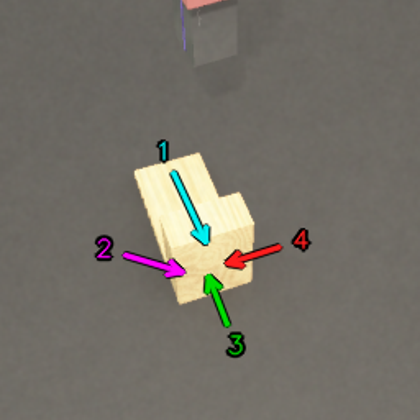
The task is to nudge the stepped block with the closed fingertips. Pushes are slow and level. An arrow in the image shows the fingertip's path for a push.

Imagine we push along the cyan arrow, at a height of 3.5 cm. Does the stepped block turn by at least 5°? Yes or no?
No
